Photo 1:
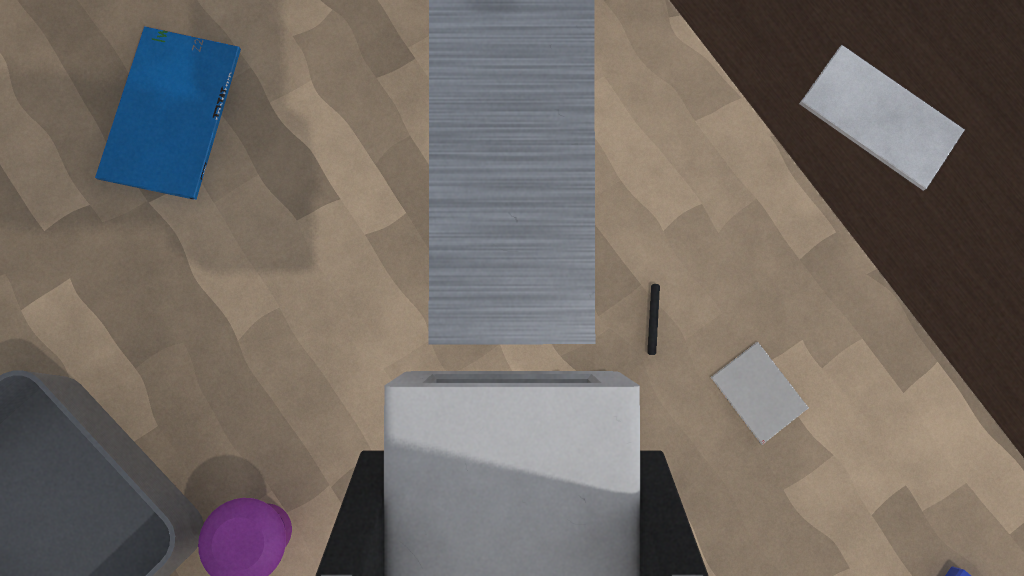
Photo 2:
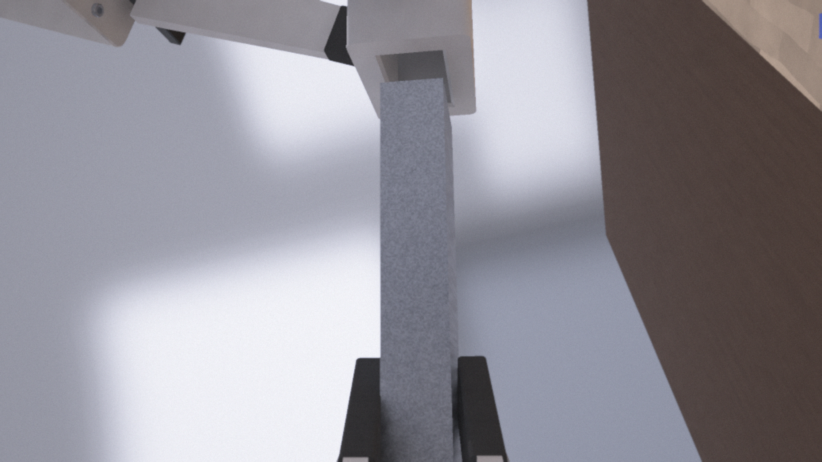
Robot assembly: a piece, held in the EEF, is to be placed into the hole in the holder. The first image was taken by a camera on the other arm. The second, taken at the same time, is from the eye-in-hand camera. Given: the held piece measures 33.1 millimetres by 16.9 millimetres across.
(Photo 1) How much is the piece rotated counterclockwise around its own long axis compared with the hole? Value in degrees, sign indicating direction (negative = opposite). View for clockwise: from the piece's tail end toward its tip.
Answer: 0.0

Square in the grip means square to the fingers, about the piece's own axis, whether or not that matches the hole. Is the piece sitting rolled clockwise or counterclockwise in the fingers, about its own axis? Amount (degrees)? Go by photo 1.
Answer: Counterclockwise, 6.9 degrees

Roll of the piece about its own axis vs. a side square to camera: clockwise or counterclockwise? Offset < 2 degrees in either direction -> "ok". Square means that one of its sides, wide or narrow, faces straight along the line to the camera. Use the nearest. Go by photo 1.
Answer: ok

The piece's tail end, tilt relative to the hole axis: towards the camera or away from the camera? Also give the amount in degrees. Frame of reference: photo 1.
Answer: 0.0 degrees
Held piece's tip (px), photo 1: (511, 341)
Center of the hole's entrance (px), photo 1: (511, 378)
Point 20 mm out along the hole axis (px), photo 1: (511, 282)
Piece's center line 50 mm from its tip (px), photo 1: (511, 104)
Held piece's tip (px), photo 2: (418, 107)
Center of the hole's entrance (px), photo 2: (418, 83)
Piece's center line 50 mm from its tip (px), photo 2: (421, 275)
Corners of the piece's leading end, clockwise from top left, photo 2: (380, 82), (442, 77), (451, 127), (399, 131)
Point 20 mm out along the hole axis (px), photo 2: (419, 146)
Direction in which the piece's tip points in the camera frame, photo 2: [-0.01, -0.97, 0.24]
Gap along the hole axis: 8 mm
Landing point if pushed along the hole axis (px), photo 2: (418, 83)
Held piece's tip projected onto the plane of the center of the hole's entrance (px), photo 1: (511, 378)
